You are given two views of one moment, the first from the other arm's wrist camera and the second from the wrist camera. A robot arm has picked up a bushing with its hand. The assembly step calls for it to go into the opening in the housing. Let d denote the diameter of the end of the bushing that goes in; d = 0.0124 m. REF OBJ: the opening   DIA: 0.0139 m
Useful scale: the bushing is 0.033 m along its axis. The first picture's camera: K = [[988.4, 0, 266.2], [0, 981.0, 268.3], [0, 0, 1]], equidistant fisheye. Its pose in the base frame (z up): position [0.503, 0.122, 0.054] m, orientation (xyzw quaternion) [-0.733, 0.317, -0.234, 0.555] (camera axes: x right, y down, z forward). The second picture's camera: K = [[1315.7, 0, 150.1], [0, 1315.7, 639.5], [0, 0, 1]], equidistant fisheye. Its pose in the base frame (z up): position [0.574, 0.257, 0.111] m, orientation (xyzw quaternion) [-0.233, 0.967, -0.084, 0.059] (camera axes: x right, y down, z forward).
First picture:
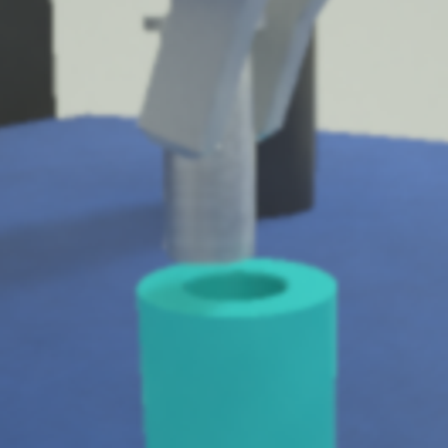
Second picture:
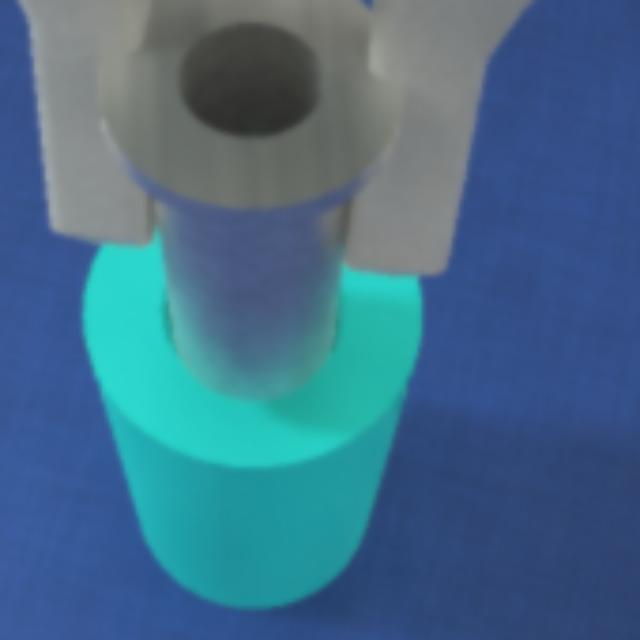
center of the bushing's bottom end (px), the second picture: (253, 326)
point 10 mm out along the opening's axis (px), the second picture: (252, 249)
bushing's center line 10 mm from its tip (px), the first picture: (208, 182)
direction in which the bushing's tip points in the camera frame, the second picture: [0.07, 0.19, 0.98]

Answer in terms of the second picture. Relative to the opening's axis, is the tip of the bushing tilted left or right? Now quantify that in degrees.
0°
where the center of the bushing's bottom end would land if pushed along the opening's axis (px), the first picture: (211, 283)
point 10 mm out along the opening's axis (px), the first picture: (235, 215)
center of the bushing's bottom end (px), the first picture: (210, 253)
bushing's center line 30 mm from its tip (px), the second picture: (251, 109)
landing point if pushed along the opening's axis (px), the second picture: (253, 349)
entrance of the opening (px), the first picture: (236, 285)

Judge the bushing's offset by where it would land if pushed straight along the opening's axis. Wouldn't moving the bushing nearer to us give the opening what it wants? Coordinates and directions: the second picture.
No

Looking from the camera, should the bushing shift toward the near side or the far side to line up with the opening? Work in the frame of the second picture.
Far side
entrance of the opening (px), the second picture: (253, 306)
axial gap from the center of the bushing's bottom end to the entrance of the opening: 4.4 mm

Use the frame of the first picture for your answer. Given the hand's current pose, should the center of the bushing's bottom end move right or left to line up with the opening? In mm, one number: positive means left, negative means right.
-3.6

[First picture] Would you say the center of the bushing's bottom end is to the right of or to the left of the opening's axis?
left

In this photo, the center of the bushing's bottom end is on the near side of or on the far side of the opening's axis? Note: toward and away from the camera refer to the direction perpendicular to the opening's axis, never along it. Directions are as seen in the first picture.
far side
